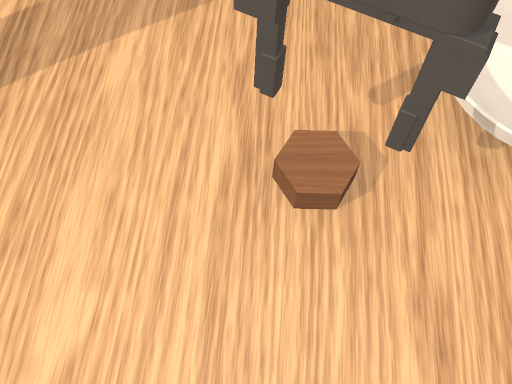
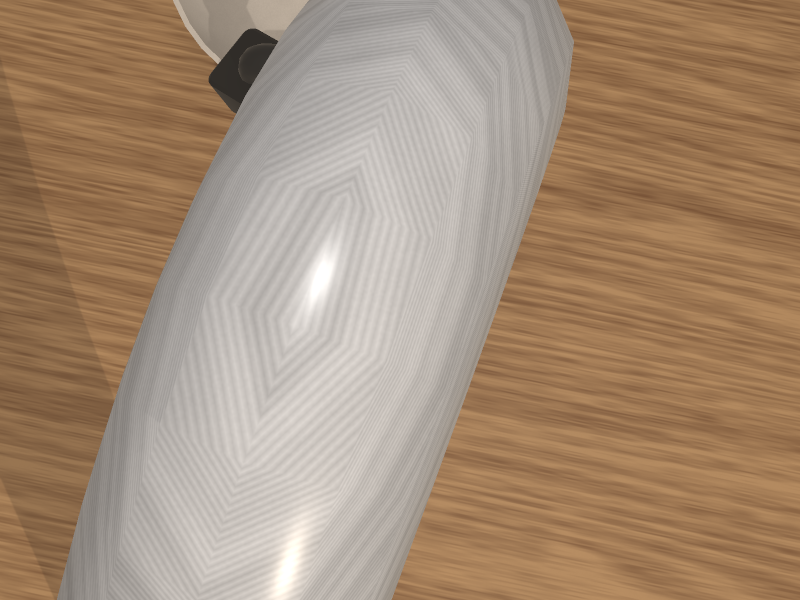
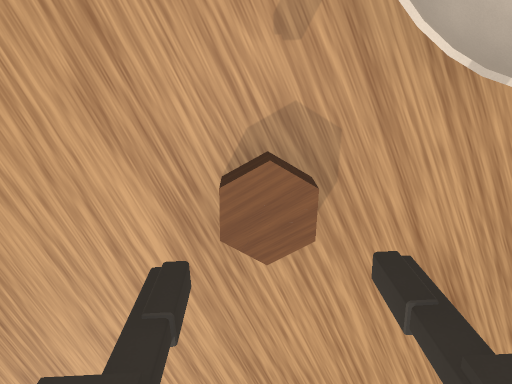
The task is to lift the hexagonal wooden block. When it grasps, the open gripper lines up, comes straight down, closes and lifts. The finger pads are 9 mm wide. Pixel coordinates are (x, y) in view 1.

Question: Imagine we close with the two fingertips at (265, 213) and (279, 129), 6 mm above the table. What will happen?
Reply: A finger catches its edge, and pushes it aside.
